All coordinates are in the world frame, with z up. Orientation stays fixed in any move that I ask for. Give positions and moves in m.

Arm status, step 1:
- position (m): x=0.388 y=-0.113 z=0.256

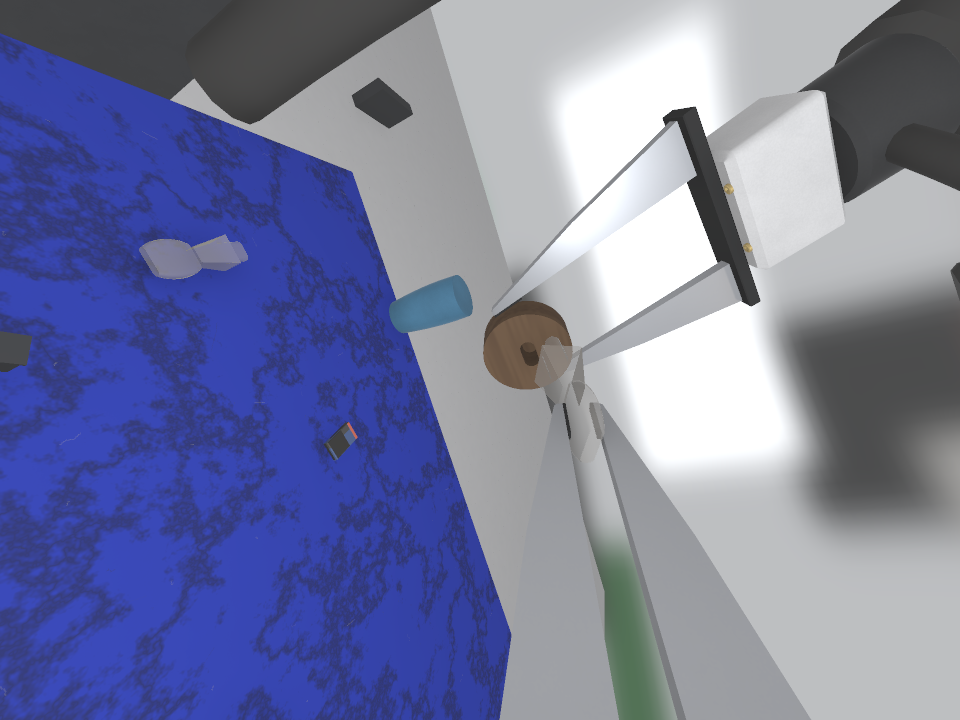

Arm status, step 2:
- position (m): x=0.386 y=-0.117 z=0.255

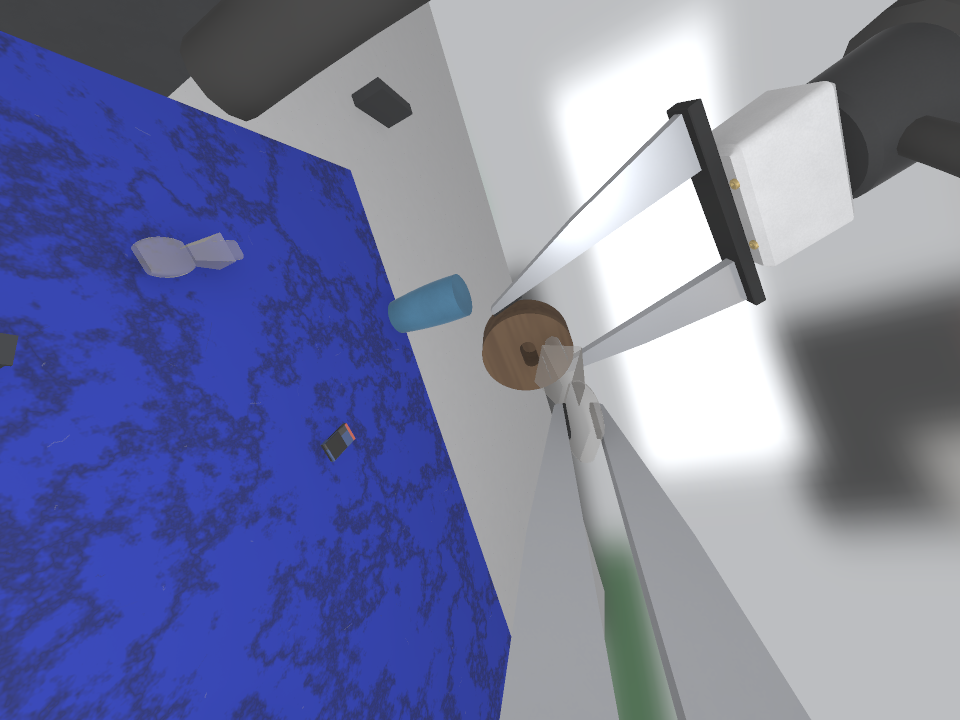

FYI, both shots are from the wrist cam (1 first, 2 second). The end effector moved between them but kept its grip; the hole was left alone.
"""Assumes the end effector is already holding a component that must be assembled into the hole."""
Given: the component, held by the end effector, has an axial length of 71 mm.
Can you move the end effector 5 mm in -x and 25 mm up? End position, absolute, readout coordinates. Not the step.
x=0.381 y=-0.117 z=0.280
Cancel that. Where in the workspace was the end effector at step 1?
x=0.388 y=-0.113 z=0.256
